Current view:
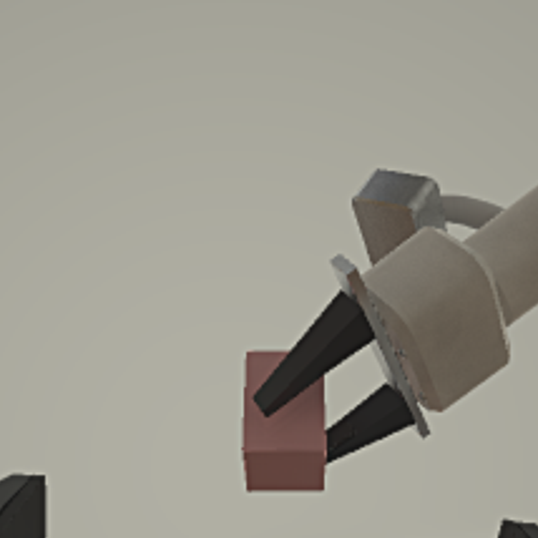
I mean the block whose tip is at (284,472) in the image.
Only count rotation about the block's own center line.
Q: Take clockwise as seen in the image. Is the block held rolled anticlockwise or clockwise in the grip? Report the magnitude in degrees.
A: 23 deg clockwise
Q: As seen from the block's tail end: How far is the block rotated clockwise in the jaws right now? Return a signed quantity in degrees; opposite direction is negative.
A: -23
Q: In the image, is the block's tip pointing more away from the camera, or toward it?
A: Toward
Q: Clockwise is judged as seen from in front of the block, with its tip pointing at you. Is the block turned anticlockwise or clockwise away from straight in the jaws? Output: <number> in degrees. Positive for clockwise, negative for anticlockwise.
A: +23
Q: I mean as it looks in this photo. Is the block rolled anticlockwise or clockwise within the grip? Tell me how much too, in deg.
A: 23 deg clockwise
